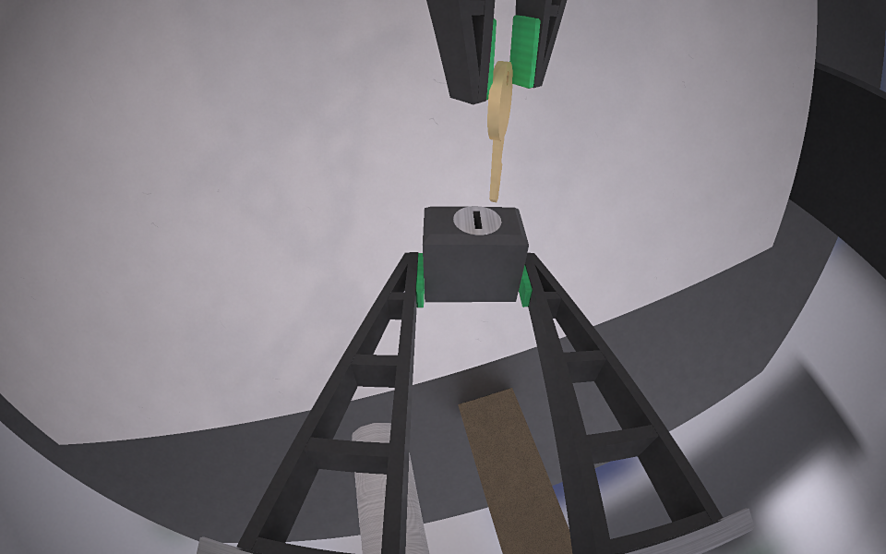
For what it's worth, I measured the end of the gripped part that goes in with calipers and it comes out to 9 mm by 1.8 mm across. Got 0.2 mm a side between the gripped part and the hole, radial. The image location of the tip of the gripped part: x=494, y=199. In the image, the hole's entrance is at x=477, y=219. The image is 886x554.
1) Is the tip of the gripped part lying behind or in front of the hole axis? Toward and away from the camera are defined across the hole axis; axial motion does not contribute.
Behind
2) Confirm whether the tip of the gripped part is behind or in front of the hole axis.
Behind
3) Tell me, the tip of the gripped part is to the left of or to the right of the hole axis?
Right
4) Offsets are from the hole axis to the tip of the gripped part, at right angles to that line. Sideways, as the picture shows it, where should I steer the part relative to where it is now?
Further left
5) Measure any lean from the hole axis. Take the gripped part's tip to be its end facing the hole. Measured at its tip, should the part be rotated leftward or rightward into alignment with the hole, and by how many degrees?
Leftward, 1.6°
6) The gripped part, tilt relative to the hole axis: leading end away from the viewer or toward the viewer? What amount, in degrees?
Away, 0.3 degrees
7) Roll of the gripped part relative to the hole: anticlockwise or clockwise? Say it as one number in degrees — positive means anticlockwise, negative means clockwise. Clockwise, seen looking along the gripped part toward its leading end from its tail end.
-18.4
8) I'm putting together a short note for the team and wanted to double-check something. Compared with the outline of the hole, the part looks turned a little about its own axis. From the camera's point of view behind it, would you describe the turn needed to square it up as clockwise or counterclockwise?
Counterclockwise
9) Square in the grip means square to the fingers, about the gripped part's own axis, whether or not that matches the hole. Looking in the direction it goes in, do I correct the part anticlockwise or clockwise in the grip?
clockwise
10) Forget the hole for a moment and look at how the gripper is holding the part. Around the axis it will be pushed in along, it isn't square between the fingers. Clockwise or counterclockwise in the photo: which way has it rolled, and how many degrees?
counterclockwise, 26.8 degrees
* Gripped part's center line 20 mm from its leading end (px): x=498, y=141
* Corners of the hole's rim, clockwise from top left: x=472, y=211, x=479, y=211, x=482, y=229, x=475, y=229
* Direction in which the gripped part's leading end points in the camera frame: [0.03, 0.70, 0.71]
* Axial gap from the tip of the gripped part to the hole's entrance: 4.8 mm
